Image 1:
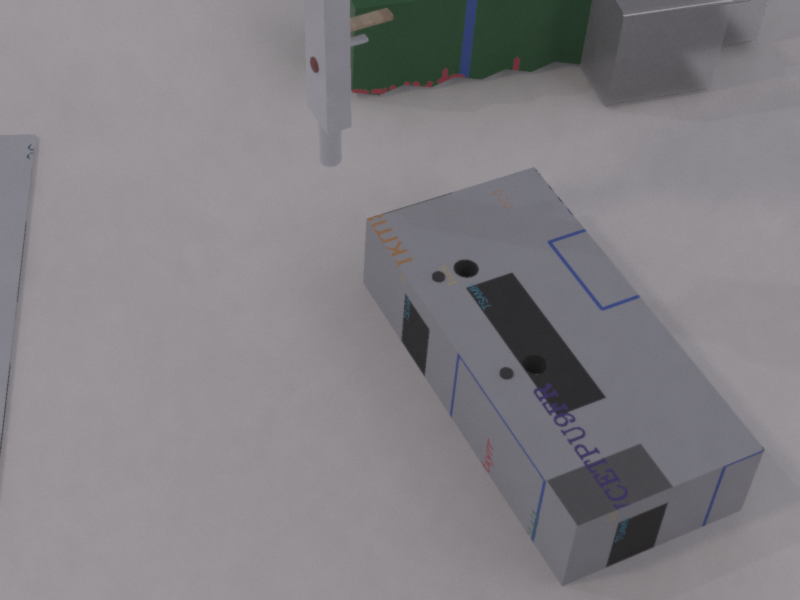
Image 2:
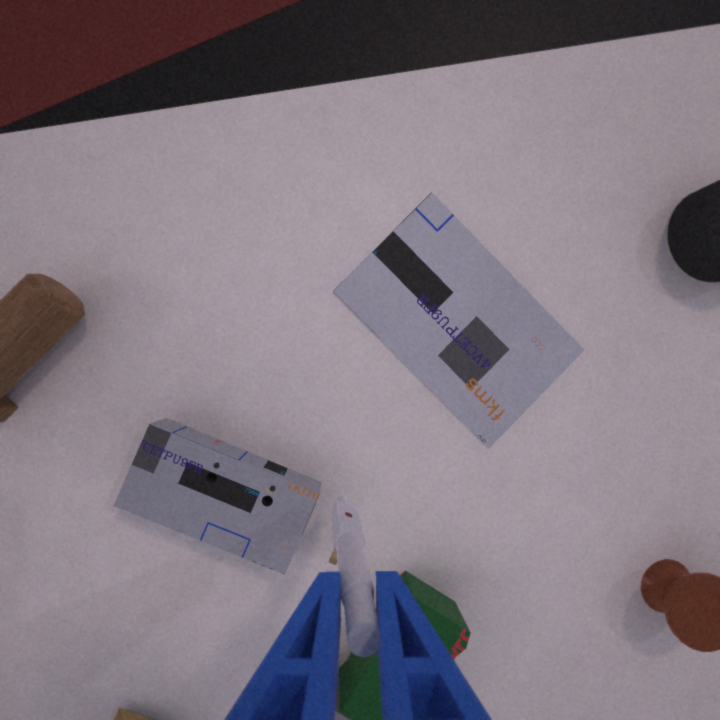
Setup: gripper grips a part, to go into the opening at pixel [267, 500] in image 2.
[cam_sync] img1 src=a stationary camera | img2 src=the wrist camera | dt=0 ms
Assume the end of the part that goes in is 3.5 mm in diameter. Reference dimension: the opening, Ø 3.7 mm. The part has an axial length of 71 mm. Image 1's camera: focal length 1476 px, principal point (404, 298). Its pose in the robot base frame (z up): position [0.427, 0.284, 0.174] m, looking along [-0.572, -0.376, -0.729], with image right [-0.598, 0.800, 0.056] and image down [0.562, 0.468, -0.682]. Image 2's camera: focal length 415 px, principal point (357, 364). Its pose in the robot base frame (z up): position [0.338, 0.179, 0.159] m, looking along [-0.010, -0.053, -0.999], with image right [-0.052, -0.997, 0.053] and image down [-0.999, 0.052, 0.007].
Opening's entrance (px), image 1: (466, 268)
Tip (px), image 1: (330, 159)
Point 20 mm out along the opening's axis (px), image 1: (478, 170)
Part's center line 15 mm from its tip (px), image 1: (328, 82)
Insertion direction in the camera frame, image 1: [-0.06, 0.68, 0.73]
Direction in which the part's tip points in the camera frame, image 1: [-0.02, 0.69, 0.73]
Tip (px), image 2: (342, 501)
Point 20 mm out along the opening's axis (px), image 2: (256, 523)
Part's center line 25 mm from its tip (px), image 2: (347, 529)
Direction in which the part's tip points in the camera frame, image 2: [-0.09, 0.01, 1.00]
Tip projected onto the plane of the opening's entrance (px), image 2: (342, 493)
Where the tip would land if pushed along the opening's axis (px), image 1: (329, 195)
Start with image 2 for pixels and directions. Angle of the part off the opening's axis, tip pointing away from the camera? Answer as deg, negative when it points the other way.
1.6
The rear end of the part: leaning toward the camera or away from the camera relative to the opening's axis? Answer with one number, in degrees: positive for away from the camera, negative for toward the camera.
-1.6
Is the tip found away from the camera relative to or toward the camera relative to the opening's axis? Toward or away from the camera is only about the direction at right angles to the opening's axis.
Toward
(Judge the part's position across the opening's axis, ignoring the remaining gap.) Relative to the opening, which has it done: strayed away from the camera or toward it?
toward
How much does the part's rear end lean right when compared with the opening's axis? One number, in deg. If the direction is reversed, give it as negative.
1.6
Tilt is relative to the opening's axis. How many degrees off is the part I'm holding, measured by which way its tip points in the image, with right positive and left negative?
-1.6°
